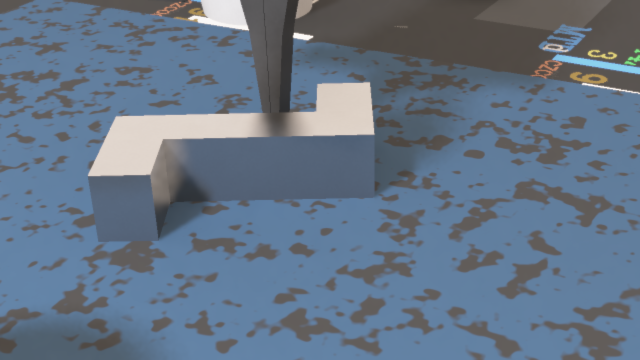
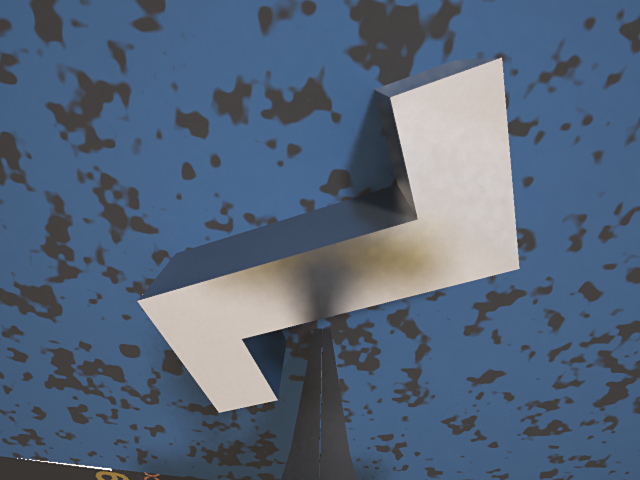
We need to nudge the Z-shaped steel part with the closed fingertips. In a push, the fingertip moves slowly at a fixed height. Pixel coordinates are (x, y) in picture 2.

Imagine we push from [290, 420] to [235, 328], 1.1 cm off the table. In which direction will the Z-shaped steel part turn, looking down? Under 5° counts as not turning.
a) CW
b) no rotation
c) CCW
a
